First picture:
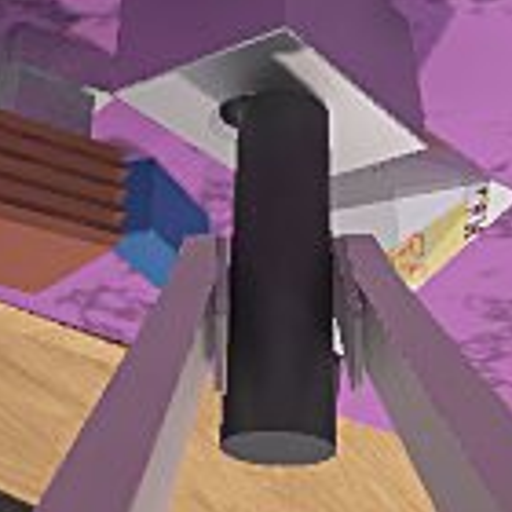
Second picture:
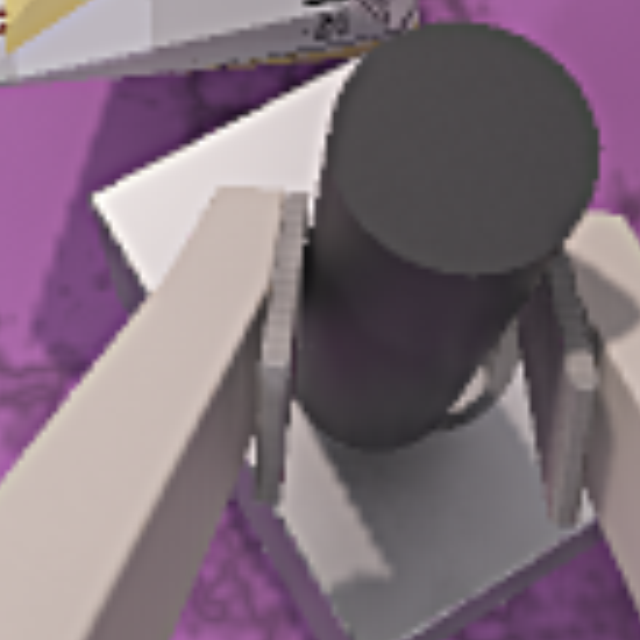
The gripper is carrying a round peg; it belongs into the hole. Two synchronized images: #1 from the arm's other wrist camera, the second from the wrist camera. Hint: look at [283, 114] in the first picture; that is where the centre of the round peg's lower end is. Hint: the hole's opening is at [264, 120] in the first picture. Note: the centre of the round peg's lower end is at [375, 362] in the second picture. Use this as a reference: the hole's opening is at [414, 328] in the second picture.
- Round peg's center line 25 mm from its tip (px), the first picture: [281, 242]
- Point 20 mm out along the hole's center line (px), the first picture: [266, 222]
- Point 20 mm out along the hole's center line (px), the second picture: [431, 255]
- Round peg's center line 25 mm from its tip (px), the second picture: [406, 287]
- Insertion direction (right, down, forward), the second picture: [-0.04, 0.38, 0.92]
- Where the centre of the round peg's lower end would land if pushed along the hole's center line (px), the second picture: [375, 365]
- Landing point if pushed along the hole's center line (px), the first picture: [283, 110]
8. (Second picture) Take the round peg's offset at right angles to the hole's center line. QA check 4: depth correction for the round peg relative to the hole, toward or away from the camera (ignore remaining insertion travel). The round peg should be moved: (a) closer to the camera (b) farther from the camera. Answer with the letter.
b
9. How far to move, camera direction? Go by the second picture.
4.6 mm away from the camera.
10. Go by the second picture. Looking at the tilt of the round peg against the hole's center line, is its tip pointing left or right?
Left
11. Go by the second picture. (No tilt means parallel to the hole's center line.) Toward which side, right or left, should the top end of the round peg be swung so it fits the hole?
left
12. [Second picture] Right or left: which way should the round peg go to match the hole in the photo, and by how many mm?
Right, 3.1 mm
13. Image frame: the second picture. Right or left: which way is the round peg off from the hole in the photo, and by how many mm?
Left, 3.1 mm
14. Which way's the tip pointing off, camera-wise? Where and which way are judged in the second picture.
Away from the camera.
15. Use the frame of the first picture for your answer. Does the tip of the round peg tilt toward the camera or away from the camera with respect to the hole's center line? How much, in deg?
3° away
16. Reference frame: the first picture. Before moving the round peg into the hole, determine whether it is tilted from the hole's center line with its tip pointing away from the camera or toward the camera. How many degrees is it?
3° away
